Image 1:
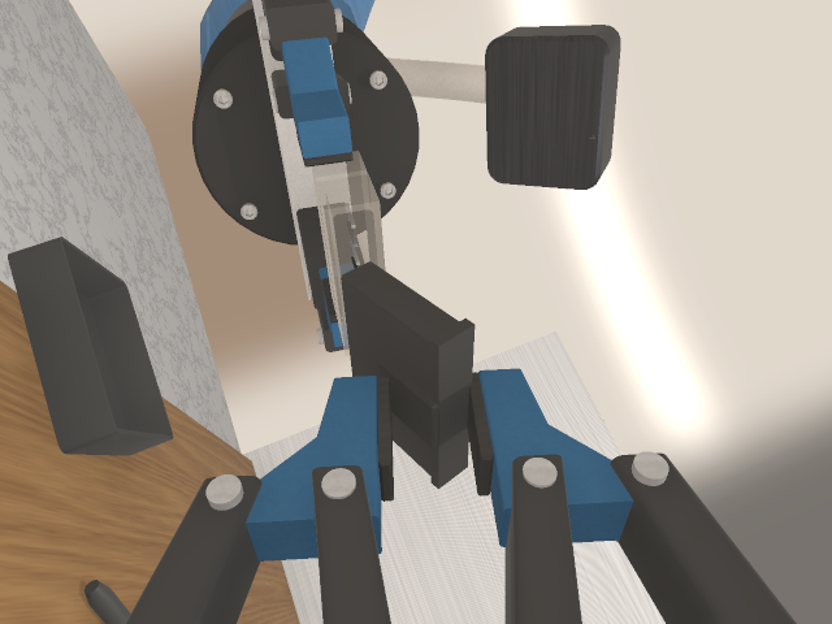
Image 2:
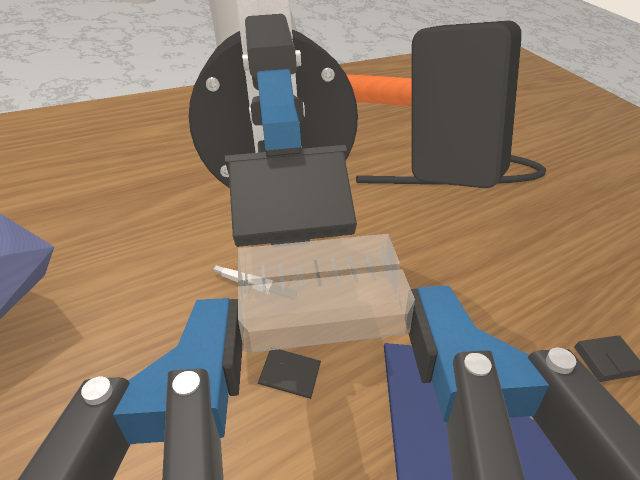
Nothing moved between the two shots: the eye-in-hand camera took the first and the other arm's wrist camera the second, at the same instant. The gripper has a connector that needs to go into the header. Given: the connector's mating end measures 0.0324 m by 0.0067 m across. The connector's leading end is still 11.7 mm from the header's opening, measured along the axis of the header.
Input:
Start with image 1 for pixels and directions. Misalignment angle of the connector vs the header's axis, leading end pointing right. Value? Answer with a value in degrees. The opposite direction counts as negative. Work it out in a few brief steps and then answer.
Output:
Leading end at x=362, y=338
20 mm back along its center line: x=434, y=397
If it were straight, that would be at x=384, y=418
The difference has a component of 54.3 px right
At about 6.1 px/mm, that's 54.3 / 6.1 = 8.9 mm
Its tail end leans asin(8.9 / 20) = 26° that way, so its leading end points left
Final answer: -26

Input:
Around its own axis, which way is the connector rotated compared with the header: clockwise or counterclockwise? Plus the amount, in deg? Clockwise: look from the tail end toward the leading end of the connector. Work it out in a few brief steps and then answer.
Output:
Across its leading end, its midline runs from x=348, y=346 to x=376, y=331
Matched to the header, that would run from x=348, y=347 to x=376, y=330
So it's rolled about 1° clockwise
Final answer: clockwise, 1 deg

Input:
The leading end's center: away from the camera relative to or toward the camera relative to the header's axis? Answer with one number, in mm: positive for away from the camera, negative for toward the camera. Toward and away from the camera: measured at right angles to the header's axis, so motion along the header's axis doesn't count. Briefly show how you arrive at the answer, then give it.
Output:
Image 1: leading end at x=362, y=338, header at x=361, y=285
Image 2: leading end at x=295, y=235, header at x=314, y=257
Let g be the gap along the axis, d the offset away from image 1's camera, and s the offset to the right in image 1
s ≈ -2.6 mm
In image 1 it looks 9.6 mm out along the axis: 0.6 g + 0.8 d + 0.01 s = 9.6
In image 2 it looks -3.8 mm across the axis (right is positive): -0.97 d + 0.25 s = -3.8
Solving: g = 11.7 mm, d = 3.2 mm
Final answer: 3.2

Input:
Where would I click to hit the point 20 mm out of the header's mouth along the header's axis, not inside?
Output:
x=381, y=352

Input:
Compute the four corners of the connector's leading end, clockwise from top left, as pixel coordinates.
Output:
x=339, y=274, x=371, y=259, x=381, y=390, x=355, y=407

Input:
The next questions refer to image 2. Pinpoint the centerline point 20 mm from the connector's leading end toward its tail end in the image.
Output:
x=288, y=172

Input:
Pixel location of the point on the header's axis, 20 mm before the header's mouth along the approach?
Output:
x=305, y=210

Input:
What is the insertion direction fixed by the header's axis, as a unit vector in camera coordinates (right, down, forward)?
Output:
[0.14, 0.62, -0.77]

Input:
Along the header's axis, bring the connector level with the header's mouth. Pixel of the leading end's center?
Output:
x=300, y=265

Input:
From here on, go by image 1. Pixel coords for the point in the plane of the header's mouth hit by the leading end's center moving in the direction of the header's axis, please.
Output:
x=352, y=301

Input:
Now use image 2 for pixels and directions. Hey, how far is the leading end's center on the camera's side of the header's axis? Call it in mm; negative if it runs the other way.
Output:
-1.8

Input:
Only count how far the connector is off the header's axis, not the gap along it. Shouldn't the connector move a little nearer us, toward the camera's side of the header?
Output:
Yes
